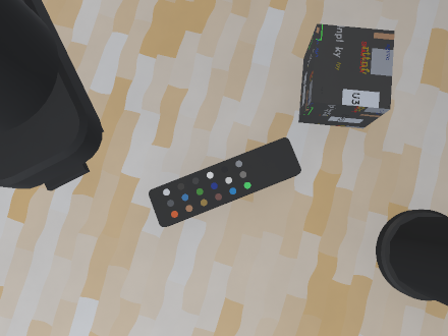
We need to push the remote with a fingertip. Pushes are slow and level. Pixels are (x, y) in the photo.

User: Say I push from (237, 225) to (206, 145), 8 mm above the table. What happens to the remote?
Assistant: It slides, and turns clockwise by about 30° (seen from above).
